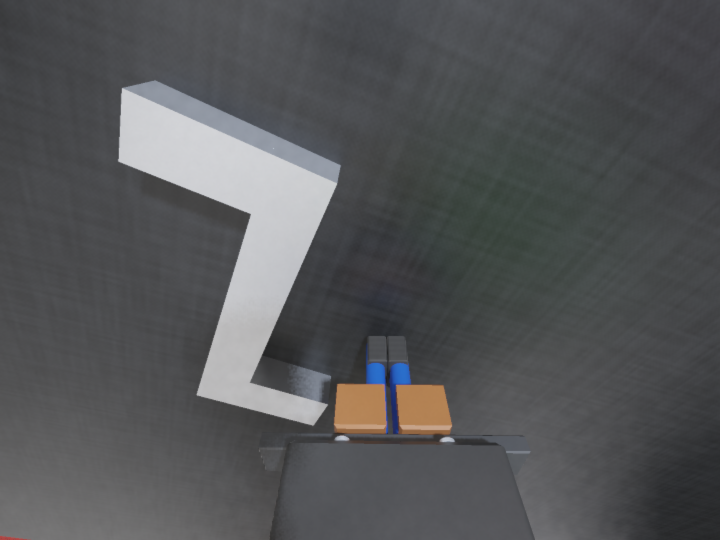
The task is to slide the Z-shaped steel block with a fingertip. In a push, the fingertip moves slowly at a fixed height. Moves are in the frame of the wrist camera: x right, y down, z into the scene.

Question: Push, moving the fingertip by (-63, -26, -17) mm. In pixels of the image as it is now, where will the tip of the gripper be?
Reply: (235, 296)

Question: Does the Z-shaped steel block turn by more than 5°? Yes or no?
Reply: Yes

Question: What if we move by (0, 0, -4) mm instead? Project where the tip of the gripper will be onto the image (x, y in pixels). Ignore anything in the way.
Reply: (386, 350)
